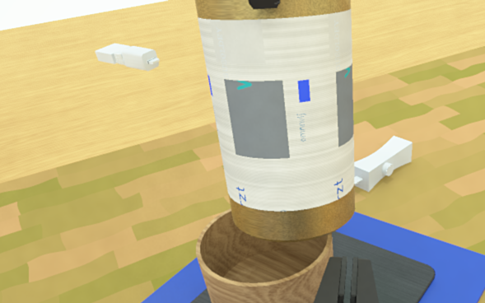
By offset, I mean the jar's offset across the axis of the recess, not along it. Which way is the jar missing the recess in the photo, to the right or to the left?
It's missing it to the right.
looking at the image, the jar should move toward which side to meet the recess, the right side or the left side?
the left side
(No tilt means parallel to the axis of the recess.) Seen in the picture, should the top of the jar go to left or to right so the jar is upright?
left
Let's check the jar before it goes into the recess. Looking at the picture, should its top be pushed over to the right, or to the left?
Left
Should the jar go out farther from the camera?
No
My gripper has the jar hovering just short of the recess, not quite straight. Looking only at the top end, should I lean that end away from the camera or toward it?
Toward the camera.
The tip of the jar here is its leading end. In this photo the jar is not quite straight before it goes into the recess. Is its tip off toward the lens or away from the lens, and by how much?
Toward the lens, 10°
